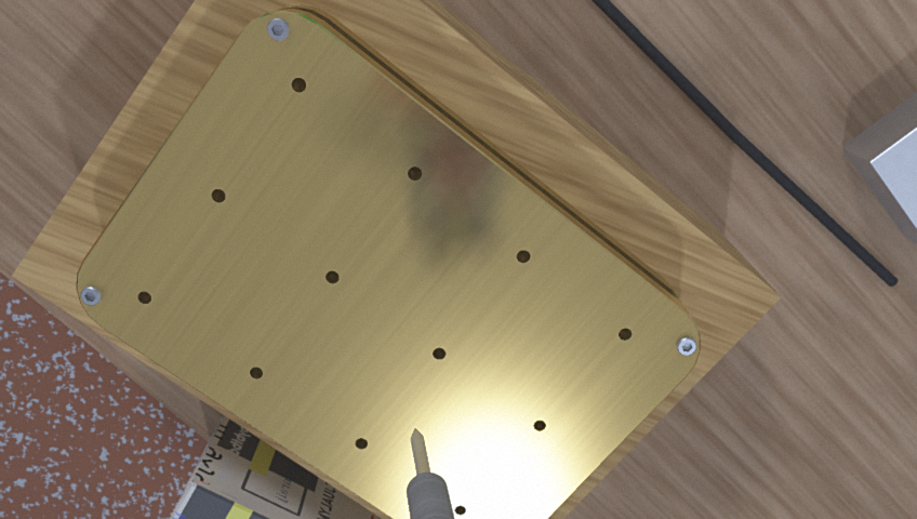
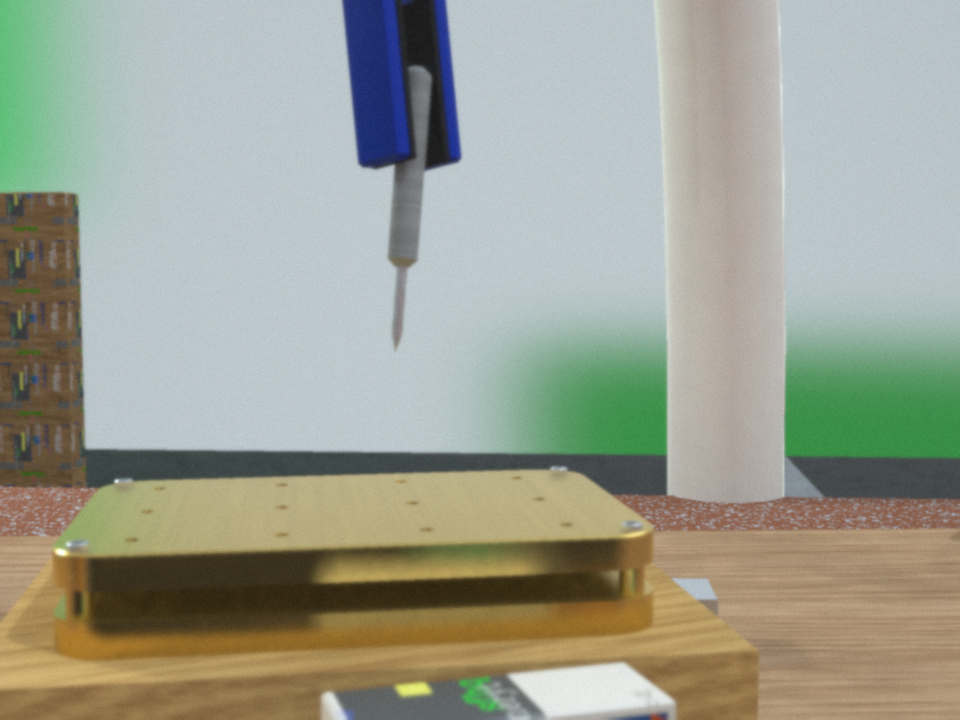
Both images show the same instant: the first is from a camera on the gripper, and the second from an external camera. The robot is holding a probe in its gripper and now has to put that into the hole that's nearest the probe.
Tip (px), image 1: (415, 428)
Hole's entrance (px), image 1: (439, 353)
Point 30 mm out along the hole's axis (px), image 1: (435, 426)
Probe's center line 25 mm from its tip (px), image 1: (430, 510)
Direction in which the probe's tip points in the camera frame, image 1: [-0.14, -0.30, 0.94]
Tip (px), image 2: (395, 350)
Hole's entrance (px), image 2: (412, 503)
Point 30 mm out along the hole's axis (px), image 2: (411, 364)
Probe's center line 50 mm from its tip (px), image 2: (413, 118)
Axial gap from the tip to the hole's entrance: 33 mm
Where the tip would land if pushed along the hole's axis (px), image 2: (396, 504)
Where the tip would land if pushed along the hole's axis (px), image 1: (422, 348)
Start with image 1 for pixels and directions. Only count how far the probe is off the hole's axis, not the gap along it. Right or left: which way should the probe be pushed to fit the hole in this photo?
It should be pushed to the right.
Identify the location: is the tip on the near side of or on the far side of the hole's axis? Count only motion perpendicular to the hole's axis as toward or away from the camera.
Near side
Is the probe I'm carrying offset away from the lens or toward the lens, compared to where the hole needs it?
It's offset toward the lens.
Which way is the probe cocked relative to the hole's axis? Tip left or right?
Left
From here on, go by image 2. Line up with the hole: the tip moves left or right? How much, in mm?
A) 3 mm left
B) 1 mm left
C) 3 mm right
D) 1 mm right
C
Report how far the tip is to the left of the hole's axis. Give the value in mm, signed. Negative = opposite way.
3
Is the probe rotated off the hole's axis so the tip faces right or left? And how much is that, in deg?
Left, 4.8 degrees
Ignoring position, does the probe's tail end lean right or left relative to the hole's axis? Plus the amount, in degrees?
Right, 4.8 degrees
